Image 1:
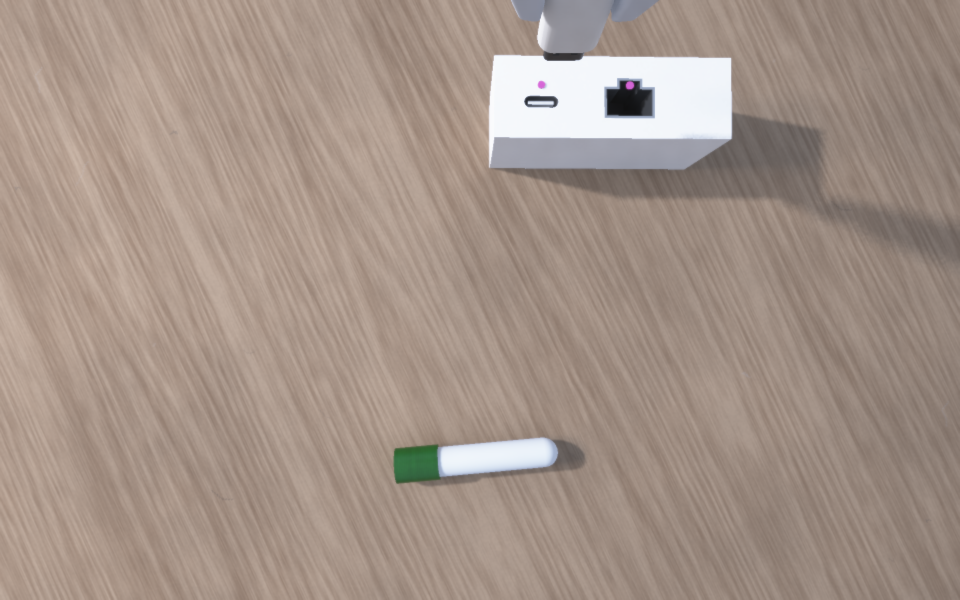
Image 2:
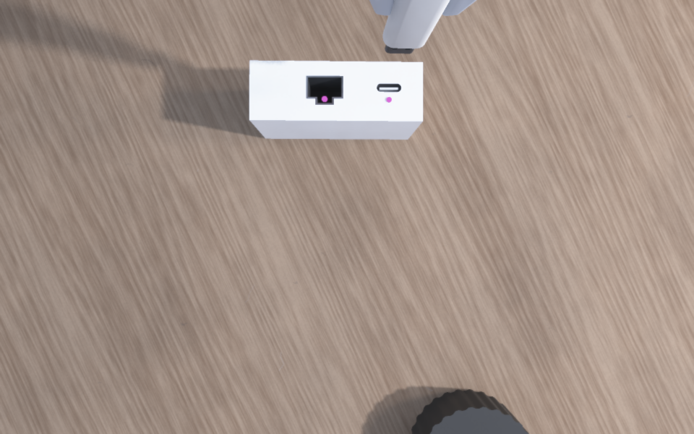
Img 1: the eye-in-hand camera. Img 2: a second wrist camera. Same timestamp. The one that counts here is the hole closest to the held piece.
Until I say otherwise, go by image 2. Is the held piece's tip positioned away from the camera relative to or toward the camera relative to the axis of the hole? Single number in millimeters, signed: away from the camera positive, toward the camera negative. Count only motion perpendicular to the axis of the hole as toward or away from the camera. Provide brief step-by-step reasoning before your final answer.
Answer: Image 2: tip at (398, 49), hole at (389, 87)
Image 1: tip at (563, 55), hole at (541, 101)
Let g be the gap along the axis, d the offset away from image 2's camera, and s the offset to the right in image 2
s ≈ -1.1 mm
In image 2 it looks 10.6 mm out along the axis: 0.35 g + 0.94 d + 0.01 s = 10.6
In image 1 it looks 9.8 mm out along the axis: 0.38 g - 0.92 d + 0.01 s = 9.8
Solving: g = 28.0 mm, d = 0.9 mm
Answer: 0.9
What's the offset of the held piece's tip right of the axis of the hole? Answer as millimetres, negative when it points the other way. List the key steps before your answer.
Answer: Tip at (398, 49), hole at (389, 87)
Gap along the axis ≈ 27.9 mm
Pushed straight in, it lands at (386, 84)
Its miss has a component of 3.1 px left
Scale that way ≈ 2.79 px/mm
Offset = 3.1 / 2.79 = 1.1 mm
Answer: -1.1
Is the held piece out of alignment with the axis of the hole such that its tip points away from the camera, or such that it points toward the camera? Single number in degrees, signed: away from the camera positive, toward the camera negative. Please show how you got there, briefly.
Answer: If it were straight, the held piece would be seen about 26° from end-on
It's seen about 27° from end-on
Its top leans 27 - 26 = 1° away from the camera, so its tip points toward the camera
Answer: -1
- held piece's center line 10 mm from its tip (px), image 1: (569, 30)
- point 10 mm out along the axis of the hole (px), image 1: (546, 85)
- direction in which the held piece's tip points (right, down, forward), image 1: [0.03, 0.01, 1.00]
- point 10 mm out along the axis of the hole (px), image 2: (392, 77)
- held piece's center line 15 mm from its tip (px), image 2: (411, 22)
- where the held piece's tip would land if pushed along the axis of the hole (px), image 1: (544, 106)
